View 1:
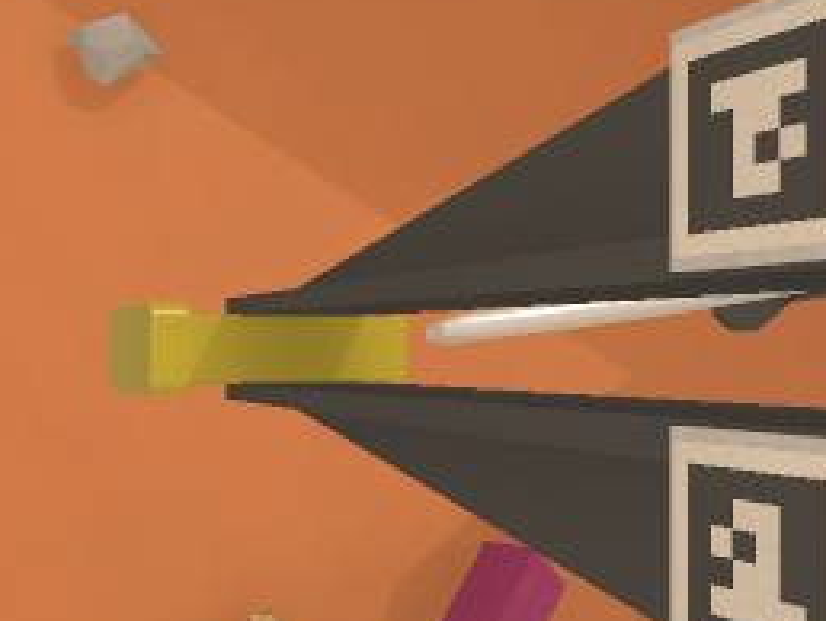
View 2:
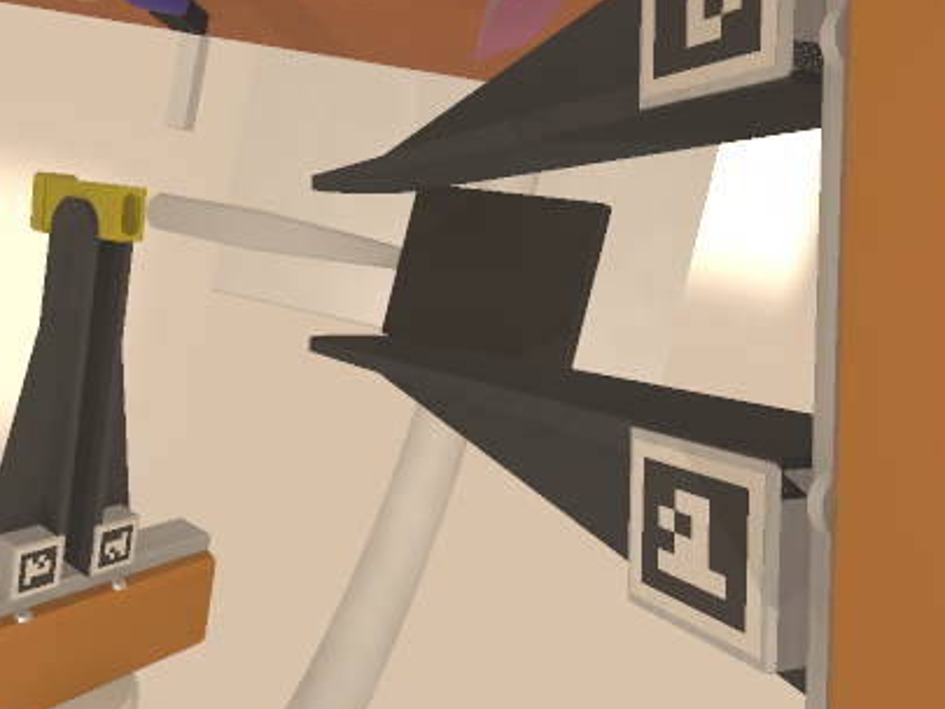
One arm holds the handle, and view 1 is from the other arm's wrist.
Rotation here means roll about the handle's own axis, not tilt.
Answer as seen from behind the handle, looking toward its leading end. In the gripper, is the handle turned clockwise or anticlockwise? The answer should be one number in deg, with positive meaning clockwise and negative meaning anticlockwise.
10
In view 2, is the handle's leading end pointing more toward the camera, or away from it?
Away
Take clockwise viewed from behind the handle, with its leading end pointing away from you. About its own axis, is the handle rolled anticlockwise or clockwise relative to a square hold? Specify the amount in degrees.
Clockwise, 10°
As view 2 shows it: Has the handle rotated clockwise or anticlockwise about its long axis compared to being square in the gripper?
Clockwise
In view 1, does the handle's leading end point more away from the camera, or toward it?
Toward
